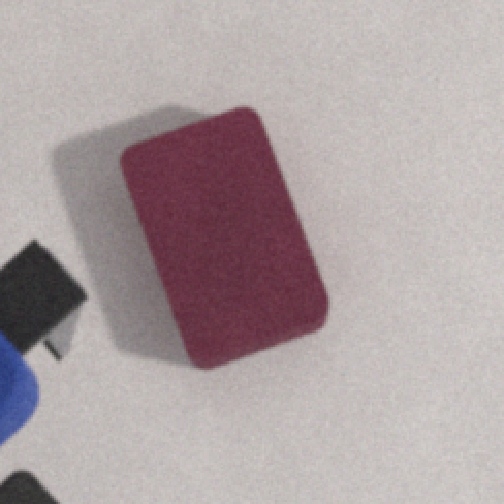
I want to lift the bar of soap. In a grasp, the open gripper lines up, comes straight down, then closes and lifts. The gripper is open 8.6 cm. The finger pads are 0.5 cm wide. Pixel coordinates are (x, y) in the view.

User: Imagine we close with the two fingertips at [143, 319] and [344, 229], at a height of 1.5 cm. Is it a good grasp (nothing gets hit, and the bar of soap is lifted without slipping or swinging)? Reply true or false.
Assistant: true
